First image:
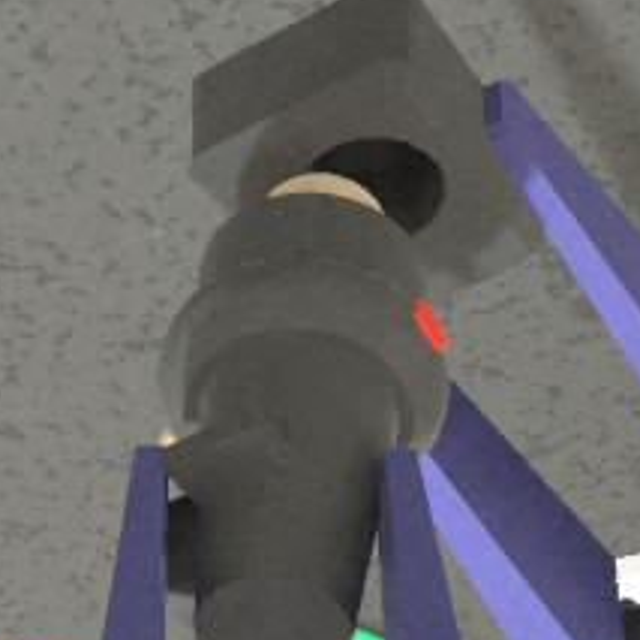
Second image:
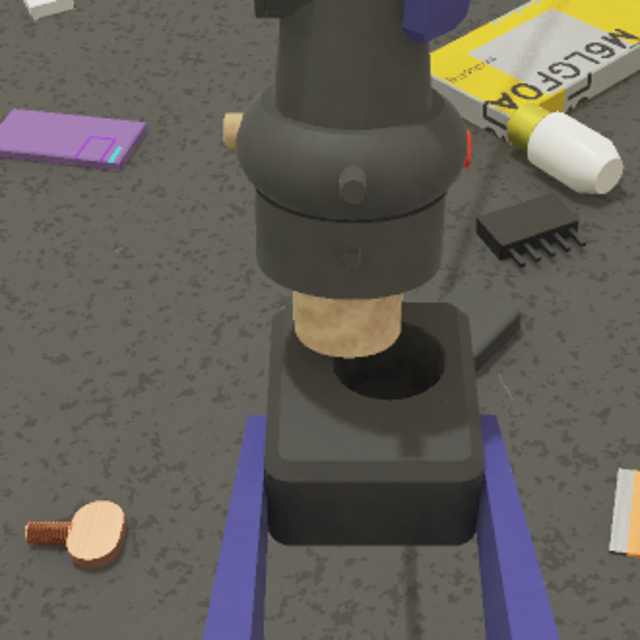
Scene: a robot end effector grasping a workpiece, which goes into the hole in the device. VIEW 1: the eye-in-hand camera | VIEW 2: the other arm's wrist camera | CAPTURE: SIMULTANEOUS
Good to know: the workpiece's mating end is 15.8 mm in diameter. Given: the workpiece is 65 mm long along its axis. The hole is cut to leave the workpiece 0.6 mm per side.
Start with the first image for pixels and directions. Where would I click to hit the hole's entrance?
(372, 193)
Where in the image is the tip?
(321, 227)
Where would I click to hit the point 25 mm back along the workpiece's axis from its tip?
(305, 360)
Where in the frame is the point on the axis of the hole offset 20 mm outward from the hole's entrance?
(379, 318)
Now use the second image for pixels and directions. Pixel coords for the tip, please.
(347, 331)
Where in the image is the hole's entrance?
(388, 358)
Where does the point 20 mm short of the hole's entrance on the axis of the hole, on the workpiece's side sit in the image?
(392, 251)
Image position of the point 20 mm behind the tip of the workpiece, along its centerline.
(350, 206)
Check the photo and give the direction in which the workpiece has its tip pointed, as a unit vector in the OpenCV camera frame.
[-0.01, 0.80, 0.59]
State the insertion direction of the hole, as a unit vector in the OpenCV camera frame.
[0.00, 0.67, 0.74]
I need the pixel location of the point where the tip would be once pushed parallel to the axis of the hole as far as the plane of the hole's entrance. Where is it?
(347, 350)
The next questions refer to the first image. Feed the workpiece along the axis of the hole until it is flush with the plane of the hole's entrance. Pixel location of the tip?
(320, 204)
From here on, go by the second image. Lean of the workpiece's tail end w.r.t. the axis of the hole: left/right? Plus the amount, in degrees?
0 degrees
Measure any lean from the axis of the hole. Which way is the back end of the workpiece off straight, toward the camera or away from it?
Away from the camera, by 11°.
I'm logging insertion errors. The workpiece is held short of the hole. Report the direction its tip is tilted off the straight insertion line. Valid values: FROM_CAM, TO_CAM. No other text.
TO_CAM
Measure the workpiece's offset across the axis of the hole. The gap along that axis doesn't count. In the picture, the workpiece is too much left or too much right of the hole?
Too much left
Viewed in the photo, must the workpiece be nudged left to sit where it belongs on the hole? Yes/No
No
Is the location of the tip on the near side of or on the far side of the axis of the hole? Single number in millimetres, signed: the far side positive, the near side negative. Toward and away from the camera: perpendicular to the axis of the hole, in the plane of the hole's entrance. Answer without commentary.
1.7
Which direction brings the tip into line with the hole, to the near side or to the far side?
Near side
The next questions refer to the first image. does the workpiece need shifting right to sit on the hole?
yes
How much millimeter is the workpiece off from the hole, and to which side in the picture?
6.3 mm to the left
